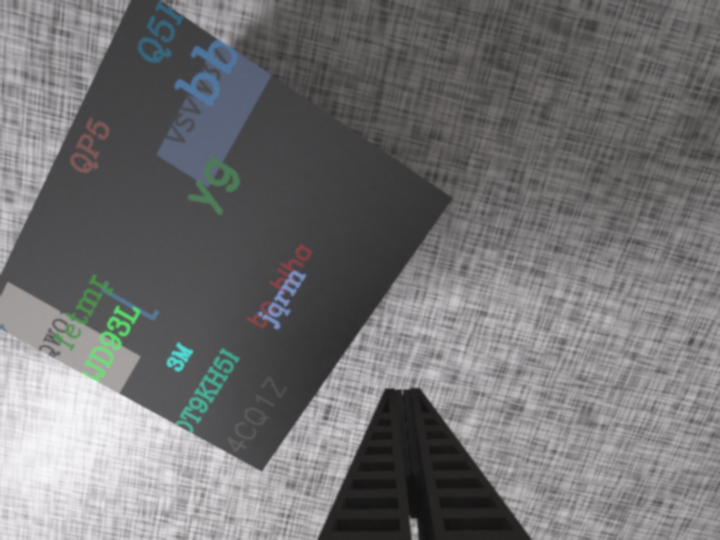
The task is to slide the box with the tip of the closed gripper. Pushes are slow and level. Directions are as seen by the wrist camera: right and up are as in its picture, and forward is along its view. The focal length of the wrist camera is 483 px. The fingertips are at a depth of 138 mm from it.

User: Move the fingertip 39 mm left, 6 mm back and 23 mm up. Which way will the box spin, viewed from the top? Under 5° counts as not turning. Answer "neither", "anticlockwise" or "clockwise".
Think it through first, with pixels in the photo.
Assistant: The push goes from (401, 409) to (262, 332).
In the photo, it goes mostly left.
The center of mass is at (243, 233). Projected to the push's height, it's at (227, 245).
The push's line passes below the center of mass.
Pushing left, below the center of mass, turns it clockwise.
Answer: clockwise
